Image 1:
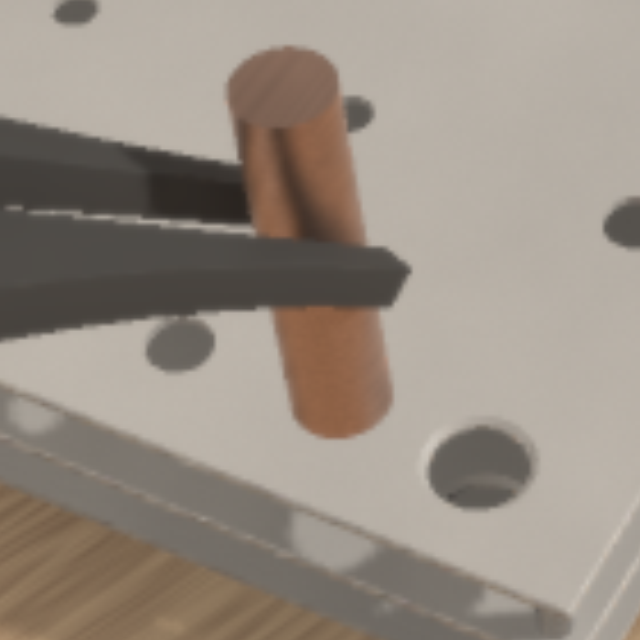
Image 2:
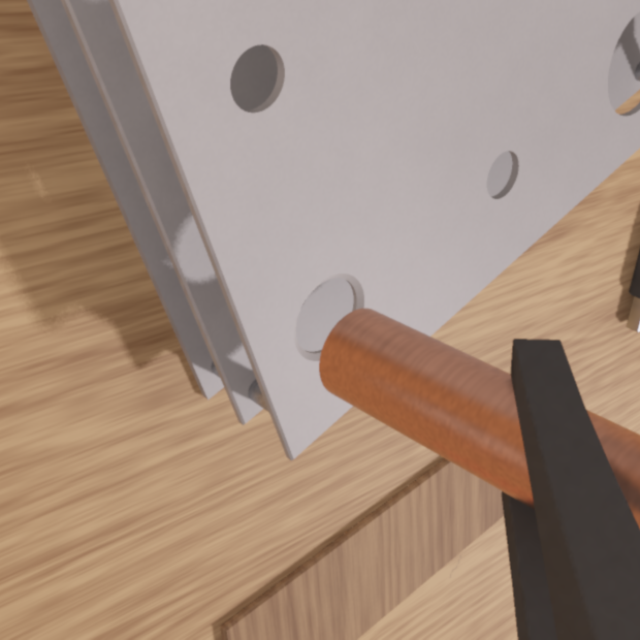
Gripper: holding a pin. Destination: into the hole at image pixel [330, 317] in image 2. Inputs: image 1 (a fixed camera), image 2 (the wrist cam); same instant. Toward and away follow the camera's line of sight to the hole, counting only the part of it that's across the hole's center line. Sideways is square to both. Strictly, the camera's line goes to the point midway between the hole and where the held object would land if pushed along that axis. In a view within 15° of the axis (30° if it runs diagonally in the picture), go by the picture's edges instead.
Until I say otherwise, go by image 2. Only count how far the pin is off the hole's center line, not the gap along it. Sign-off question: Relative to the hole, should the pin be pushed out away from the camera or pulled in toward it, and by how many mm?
Out away from the camera, 17 mm
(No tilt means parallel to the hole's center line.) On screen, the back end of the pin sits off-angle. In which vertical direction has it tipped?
Up
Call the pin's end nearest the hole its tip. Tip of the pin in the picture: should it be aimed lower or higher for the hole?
higher
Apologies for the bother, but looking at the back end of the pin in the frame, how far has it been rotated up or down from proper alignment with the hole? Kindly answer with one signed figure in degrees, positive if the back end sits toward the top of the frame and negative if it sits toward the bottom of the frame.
+2.5°
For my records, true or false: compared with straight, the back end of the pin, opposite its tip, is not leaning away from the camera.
True
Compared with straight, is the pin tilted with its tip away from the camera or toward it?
It's tilted with its tip away from the camera.
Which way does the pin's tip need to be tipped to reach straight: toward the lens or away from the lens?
Toward the lens, by 2.4°.
